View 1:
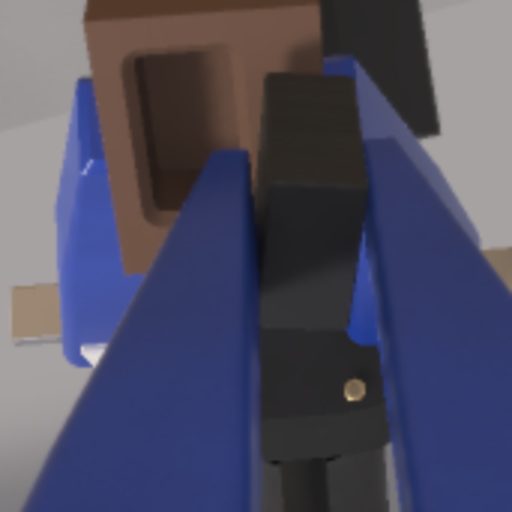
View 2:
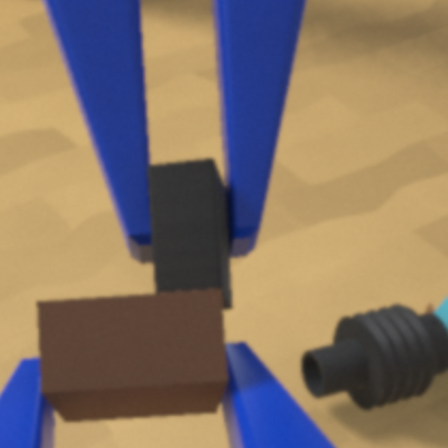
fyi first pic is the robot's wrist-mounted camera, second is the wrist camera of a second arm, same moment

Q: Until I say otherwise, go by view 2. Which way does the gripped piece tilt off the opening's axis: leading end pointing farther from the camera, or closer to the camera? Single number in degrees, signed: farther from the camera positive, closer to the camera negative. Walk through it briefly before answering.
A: Leading end at [196, 305]
20 mm back along its center line: [189, 201]
If it were straight, that would be at [189, 204]
The difference has a component of 3.7 px closer to the camera
At about 1.73 px/mm, that's 3.7 / 1.73 = 2.1 mm
Its rear end leans asin(2.1 / 20) = 6° that way, so its leading end points farther from the camera
Answer: 6
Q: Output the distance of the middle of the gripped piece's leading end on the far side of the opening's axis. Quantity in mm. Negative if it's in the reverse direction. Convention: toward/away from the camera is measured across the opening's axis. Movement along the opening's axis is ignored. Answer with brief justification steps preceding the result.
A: View 2: leading end at [196, 305], opening at [115, 324]
View 1: leading end at [302, 146], opening at [191, 139]
Let g be the gap along the axis, d the offset away from view 2's camera, and s the offset to the right in view 2
s ≈ 15.7 mm
In view 2 it looks 2.8 mm out along the axis: 0.98 g - 0.22 d + 0.01 s = 2.8
In view 1 it looks 0.0 mm out along the axis: 0.5 g - 0.86 d - 0.13 s = 0.0
Solving: g = 2.5 mm, d = -0.9 mm
Answer: -0.9
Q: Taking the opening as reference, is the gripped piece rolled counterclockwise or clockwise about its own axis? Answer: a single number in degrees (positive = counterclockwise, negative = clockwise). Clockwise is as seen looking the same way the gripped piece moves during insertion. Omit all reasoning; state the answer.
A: -8
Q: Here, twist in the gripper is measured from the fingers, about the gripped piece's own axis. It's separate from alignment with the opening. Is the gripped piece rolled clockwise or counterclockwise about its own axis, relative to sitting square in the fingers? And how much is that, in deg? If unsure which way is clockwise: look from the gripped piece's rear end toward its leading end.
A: 8 degrees clockwise
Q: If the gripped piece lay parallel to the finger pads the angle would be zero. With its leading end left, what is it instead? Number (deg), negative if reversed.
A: 0
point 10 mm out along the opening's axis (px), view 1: [189, 176]
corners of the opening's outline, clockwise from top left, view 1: [132, 61], [229, 54], [245, 211], [154, 218]
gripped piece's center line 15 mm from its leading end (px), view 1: [307, 213]
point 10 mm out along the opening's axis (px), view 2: [112, 273]
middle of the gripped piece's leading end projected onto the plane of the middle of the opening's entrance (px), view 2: [197, 317]
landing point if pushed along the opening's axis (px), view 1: [302, 137]
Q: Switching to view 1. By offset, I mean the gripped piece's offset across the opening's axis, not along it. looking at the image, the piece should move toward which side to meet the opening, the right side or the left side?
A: the left side
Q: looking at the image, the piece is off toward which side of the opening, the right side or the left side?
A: the right side
